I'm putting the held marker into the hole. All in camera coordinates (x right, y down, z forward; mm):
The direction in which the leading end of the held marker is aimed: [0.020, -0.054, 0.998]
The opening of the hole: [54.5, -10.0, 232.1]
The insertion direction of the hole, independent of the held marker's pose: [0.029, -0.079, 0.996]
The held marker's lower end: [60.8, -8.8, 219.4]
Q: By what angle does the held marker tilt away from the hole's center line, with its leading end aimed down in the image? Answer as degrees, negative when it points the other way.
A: +1
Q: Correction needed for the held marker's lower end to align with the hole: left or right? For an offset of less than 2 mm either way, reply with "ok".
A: Left
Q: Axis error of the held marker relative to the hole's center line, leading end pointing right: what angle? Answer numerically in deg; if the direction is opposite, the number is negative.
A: -1
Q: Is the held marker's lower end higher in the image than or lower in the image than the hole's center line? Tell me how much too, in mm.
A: Lower, 0.2 mm
